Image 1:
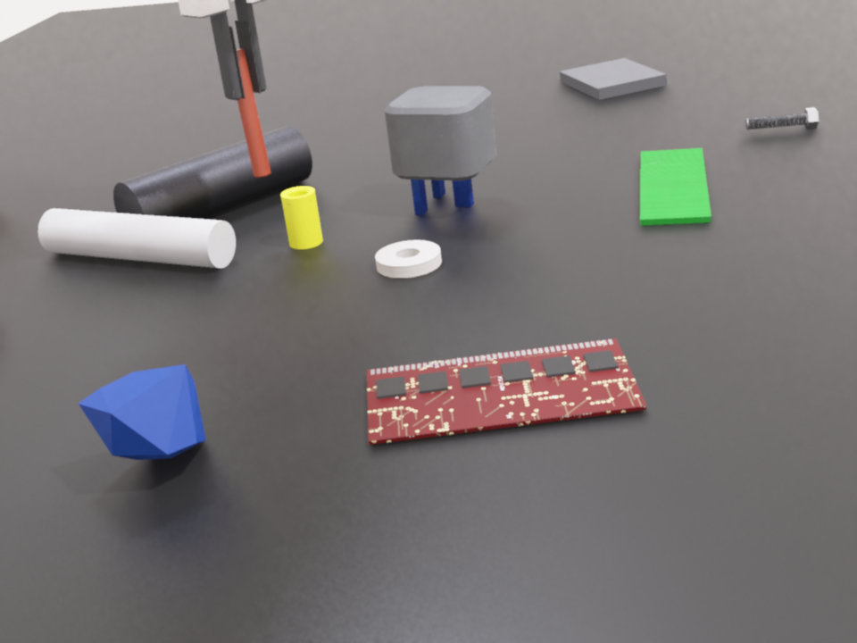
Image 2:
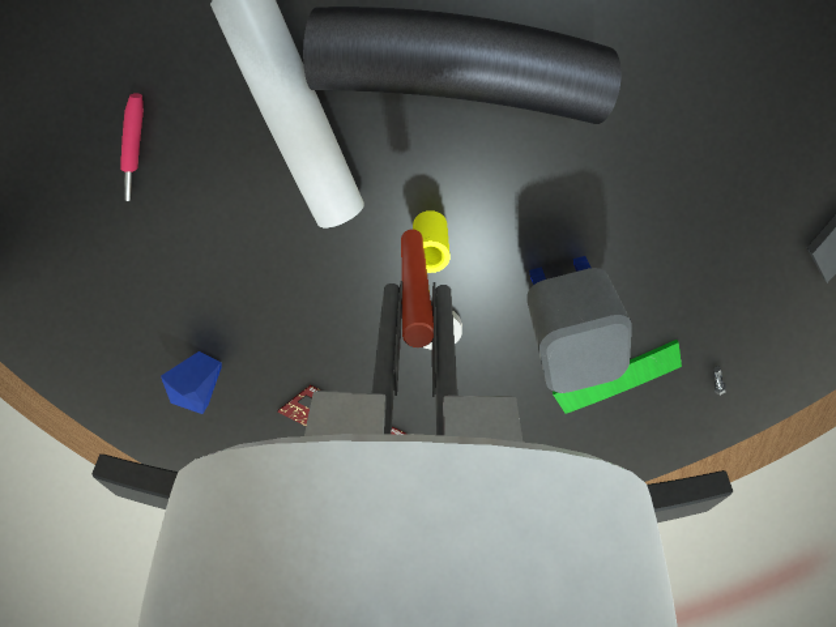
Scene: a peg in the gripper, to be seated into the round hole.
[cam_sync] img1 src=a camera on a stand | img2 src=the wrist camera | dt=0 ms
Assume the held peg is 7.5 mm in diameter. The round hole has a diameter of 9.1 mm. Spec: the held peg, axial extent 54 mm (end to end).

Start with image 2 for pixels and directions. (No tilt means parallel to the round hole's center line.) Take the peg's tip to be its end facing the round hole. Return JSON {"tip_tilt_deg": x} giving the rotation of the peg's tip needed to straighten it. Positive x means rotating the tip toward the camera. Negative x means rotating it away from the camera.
{"tip_tilt_deg": 8.3}

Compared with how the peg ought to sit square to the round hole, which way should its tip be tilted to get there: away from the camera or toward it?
Toward it

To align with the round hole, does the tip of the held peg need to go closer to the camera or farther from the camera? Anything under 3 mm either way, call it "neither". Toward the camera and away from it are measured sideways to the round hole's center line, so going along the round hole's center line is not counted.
Farther

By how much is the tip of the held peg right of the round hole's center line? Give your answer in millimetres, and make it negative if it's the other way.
-6.9

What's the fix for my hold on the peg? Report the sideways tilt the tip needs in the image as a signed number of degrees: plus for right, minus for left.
3.3°

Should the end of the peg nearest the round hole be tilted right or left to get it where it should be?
right
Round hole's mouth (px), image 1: x=297, y=192
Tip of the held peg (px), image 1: x=262, y=175
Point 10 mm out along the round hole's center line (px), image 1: x=294, y=170
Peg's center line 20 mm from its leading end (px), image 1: x=252, y=130
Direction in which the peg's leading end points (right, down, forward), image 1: [0.18, 0.94, 0.30]
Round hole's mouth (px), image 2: x=430, y=257
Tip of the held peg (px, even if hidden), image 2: x=412, y=238
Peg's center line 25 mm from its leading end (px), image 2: x=414, y=273
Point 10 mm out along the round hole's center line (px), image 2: x=430, y=273
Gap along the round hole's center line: 8.1 mm
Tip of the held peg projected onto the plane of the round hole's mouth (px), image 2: x=412, y=226
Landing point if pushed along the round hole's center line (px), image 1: x=265, y=192
